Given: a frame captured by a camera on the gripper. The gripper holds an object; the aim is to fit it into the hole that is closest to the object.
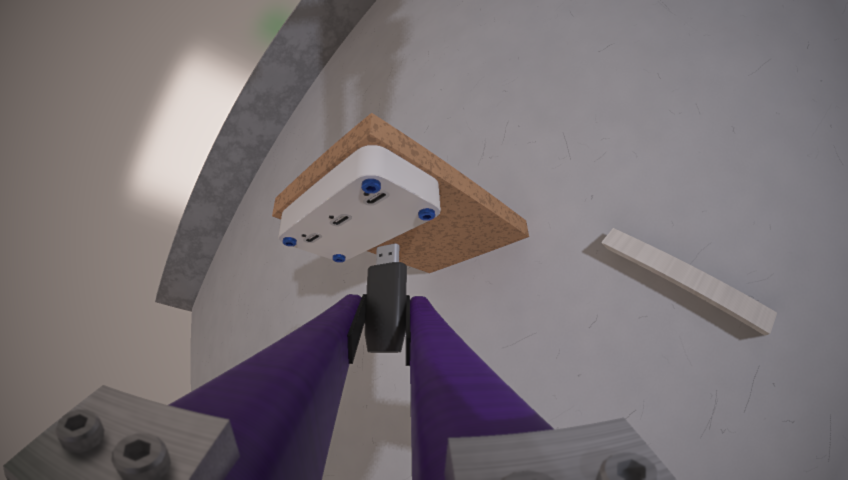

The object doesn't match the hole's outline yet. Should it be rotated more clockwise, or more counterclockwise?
It should be rotated more counterclockwise.
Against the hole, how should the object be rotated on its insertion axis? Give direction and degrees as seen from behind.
Anticlockwise 16.7°
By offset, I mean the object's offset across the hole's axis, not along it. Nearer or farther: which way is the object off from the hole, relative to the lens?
Farther
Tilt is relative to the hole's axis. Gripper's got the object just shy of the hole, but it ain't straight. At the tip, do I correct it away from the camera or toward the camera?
Away
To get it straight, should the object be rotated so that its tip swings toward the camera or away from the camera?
Away from the camera
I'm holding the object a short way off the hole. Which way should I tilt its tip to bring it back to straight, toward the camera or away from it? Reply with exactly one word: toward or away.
away
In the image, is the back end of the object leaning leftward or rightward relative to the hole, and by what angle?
Leftward, 2.2°
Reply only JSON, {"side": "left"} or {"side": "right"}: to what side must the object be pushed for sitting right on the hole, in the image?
{"side": "left"}
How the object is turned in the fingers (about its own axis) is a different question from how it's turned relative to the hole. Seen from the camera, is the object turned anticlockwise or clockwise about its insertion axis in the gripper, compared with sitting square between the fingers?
Anticlockwise
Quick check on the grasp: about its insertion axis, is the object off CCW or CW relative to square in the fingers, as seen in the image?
CCW
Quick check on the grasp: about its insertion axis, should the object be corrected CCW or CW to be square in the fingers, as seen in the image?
CW
